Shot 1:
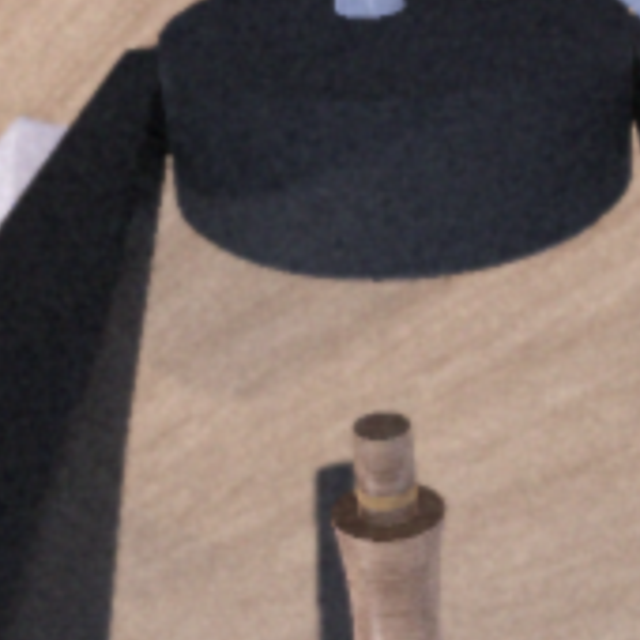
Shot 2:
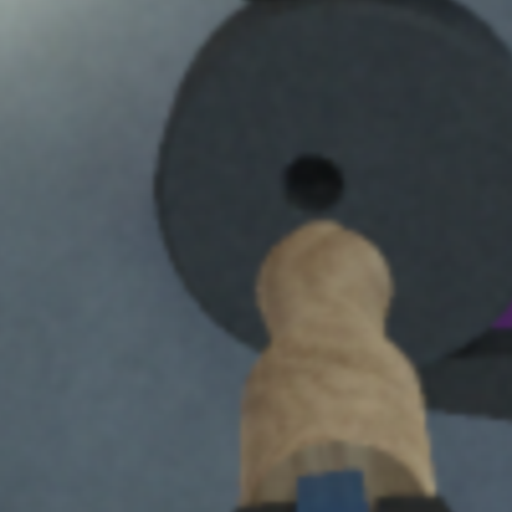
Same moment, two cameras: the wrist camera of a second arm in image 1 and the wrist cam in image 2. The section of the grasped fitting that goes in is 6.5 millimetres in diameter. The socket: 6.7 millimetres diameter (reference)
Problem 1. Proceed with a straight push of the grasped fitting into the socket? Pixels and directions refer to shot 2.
No. Tilt the grasped fitting's tail end 3 deg to the left, pivoting on its tip. Shift the grasped fitting 2 mm to the left and 2 mm away from the viewer. Then guide it straight in.
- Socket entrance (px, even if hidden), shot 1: (381, 168)
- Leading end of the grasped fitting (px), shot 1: (381, 425)
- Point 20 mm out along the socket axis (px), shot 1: (394, 346)
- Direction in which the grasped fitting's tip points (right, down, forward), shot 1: [-0.08, -0.93, -0.35]
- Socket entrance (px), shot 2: (311, 185)
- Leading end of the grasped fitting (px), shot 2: (321, 252)
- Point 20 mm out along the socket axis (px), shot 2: (305, 245)
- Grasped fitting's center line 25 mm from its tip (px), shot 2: (327, 348)
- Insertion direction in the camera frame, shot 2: [0.06, -0.53, 0.85]
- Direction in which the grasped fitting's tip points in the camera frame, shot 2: [0.01, -0.53, 0.85]
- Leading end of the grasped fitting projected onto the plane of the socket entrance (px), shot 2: (328, 165)
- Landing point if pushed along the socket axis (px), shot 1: (361, 178)

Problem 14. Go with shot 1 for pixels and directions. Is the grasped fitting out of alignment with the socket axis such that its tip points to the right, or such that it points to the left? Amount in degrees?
0 deg

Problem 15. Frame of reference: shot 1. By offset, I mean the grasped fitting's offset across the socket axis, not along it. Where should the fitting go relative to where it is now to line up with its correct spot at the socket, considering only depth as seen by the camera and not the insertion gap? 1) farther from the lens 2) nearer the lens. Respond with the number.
1

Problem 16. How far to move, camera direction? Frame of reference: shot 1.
2 mm away from the camera.

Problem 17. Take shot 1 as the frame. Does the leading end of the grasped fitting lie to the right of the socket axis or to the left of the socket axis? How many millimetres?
2 mm left

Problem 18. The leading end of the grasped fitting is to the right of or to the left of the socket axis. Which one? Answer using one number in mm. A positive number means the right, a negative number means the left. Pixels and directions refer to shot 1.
-2

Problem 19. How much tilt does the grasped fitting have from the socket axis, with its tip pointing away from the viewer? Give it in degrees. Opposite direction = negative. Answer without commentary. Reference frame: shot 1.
3
